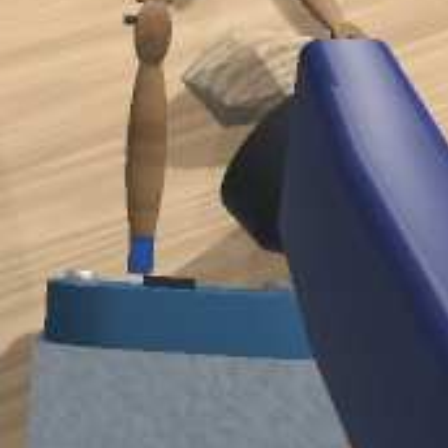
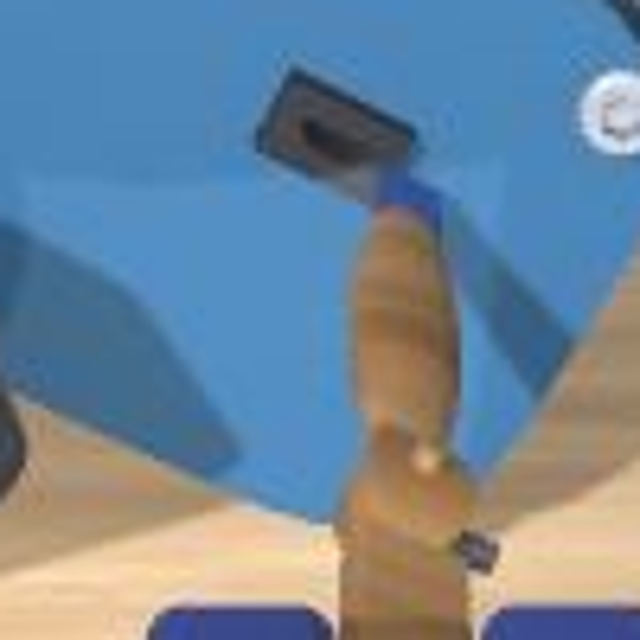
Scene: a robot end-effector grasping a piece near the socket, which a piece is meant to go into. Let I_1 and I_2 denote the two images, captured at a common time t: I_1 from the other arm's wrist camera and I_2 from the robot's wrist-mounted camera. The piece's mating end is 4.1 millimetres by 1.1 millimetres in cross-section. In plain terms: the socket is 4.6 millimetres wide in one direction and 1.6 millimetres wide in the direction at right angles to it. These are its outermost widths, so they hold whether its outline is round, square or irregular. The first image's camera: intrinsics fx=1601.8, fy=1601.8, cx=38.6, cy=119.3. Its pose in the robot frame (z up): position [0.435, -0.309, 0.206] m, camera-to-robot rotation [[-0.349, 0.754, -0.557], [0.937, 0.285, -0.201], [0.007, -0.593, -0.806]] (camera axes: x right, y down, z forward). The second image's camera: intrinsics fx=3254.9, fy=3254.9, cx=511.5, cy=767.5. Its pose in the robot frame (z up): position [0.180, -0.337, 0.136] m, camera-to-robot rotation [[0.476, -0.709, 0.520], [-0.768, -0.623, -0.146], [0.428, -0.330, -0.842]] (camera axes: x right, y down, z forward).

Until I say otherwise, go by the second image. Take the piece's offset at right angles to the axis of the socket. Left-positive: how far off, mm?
-4.3 mm
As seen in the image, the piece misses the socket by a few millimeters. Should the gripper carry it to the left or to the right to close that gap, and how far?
To the left, 4.3 mm
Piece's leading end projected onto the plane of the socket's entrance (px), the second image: (404, 182)
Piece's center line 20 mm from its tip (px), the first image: (146, 151)
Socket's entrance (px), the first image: (169, 277)
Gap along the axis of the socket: 0.1 mm
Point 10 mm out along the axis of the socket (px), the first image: (172, 215)
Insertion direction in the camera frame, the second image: [-0.03, -0.55, 0.83]
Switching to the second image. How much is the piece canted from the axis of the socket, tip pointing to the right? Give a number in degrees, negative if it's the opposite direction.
0
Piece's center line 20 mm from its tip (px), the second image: (405, 331)
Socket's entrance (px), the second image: (333, 145)
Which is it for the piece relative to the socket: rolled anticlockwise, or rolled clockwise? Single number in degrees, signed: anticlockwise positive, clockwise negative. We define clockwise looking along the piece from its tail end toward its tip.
3
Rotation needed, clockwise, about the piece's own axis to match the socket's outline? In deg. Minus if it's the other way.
3
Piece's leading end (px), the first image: (139, 274)
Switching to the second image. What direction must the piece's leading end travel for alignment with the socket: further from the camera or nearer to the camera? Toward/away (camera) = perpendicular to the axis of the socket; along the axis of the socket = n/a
Nearer
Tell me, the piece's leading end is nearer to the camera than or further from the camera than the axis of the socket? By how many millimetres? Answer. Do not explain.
2.2 mm further
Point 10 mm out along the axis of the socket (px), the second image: (330, 214)
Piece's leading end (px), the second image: (404, 183)
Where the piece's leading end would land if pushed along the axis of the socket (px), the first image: (139, 275)
